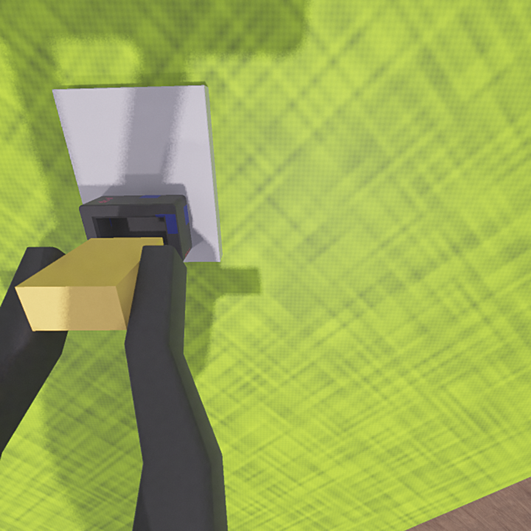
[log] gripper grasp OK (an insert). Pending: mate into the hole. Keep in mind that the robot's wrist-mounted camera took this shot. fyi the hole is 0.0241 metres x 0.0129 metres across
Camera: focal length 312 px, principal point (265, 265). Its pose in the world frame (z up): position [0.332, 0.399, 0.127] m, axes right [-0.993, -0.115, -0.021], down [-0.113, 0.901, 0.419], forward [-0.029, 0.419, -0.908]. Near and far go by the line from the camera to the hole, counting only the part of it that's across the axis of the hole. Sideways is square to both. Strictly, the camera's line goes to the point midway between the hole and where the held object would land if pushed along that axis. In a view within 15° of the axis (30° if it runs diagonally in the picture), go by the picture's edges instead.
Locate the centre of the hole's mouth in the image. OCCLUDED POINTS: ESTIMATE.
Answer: (132, 235)
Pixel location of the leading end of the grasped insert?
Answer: (130, 255)
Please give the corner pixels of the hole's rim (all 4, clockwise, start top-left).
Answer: (94, 218), (162, 217), (168, 252), (103, 253)
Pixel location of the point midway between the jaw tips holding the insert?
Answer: (111, 259)
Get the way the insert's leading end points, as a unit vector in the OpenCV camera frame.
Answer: [0.02, -0.42, 0.91]
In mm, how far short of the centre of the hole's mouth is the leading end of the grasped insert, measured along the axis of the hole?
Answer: 10.6 mm
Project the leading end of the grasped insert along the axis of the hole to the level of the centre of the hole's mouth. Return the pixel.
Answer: (142, 243)
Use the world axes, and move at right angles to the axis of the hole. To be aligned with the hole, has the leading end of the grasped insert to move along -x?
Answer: No
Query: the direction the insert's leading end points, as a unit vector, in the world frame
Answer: [0.00, 0.00, -1.00]
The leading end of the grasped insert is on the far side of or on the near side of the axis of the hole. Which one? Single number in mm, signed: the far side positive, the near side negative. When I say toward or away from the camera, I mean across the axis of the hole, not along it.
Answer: -0.6
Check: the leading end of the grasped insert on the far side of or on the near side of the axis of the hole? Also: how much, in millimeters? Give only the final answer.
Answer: 0.6 mm to the near side
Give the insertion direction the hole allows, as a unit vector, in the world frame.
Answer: [0.00, 0.00, -1.00]
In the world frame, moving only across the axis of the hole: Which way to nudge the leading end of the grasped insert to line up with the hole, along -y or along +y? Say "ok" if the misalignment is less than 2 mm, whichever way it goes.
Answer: -y
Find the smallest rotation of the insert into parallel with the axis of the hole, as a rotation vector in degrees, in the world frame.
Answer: [0, 0, 0]
